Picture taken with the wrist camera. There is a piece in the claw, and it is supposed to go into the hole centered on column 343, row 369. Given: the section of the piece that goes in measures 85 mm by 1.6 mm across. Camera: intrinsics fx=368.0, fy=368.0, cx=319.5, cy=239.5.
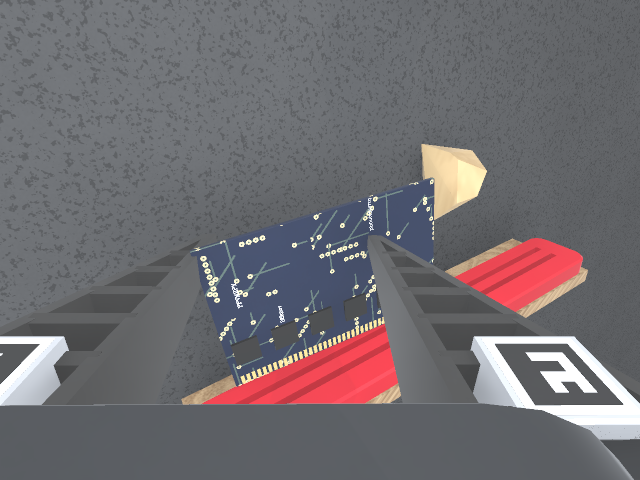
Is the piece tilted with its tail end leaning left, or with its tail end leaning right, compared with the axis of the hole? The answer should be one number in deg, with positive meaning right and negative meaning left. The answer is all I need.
-1
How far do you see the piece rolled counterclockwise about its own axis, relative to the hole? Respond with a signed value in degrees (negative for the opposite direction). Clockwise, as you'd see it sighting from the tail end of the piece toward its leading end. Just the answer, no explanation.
-6
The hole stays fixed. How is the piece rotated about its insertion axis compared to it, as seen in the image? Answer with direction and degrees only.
clockwise 6 degrees
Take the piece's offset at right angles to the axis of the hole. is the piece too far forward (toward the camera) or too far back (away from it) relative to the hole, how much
too far back, 5.0 mm
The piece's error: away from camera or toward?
Away from the camera.
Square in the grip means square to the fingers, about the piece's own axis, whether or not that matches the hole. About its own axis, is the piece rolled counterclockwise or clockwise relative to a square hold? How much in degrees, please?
Counterclockwise, 23°
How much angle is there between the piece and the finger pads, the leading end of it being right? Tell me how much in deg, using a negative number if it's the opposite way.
9
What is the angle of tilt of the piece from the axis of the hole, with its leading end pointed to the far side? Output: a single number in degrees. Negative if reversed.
-1
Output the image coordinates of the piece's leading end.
(342, 340)
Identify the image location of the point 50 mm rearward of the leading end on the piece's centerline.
(326, 226)
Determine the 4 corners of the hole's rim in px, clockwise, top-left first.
(239, 422), (422, 323), (427, 327), (241, 429)
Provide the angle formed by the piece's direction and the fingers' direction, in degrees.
87°
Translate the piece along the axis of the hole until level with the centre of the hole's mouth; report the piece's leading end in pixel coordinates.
(344, 359)
